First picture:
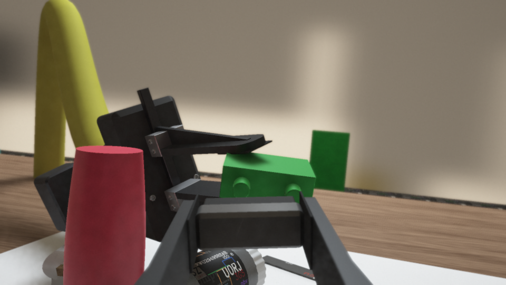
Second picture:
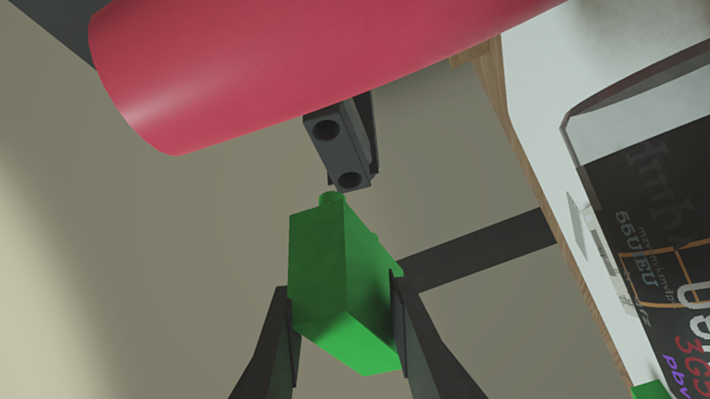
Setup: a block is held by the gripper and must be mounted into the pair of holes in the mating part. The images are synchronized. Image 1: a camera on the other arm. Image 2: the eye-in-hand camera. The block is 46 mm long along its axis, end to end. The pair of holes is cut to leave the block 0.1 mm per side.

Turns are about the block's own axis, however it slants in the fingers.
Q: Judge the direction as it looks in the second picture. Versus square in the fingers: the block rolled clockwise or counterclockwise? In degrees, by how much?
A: 24° counterclockwise
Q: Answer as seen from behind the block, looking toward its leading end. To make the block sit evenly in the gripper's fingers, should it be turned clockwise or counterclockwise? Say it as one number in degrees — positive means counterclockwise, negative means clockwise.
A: -24
